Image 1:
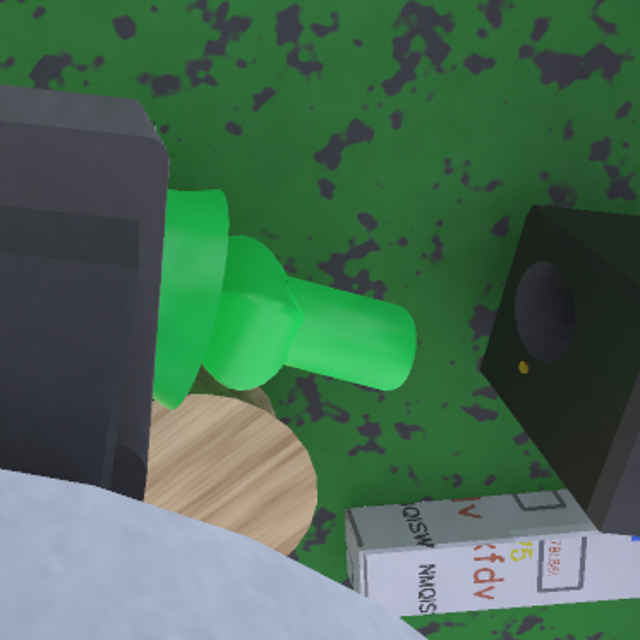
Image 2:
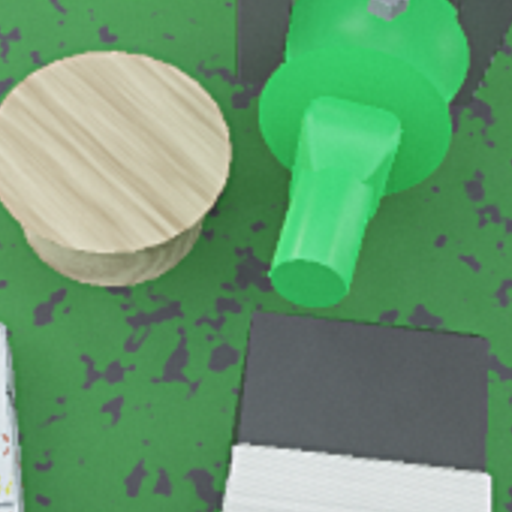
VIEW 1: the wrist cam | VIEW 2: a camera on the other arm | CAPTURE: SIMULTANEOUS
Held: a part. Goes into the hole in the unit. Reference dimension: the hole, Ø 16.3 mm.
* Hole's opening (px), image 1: (543, 311)
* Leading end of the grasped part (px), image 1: (394, 348)
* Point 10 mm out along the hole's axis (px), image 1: (483, 305)
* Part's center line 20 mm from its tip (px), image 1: (284, 319)
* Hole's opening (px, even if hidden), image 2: (365, 392)
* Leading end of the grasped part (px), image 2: (308, 284)
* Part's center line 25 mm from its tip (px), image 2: (339, 175)
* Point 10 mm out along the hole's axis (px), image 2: (368, 341)
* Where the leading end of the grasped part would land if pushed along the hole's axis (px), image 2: (298, 390)
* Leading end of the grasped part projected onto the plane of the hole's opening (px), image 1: (518, 361)

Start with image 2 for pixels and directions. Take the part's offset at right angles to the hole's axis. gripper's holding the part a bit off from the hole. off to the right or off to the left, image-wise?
to the left

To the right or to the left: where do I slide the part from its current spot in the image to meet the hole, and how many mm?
To the right, 11.3 mm

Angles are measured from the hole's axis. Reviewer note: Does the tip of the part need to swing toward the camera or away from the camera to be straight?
The tip needs to swing 2° away from the camera.

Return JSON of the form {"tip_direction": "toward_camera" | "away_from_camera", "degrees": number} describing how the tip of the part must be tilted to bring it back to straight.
{"tip_direction": "away_from_camera", "degrees": 2}

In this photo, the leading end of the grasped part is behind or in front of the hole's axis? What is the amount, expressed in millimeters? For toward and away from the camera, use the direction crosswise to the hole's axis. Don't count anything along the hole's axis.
Behind, 0.5 mm

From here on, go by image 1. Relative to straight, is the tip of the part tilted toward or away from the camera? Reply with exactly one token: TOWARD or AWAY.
AWAY

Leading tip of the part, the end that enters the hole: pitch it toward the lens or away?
Toward the lens
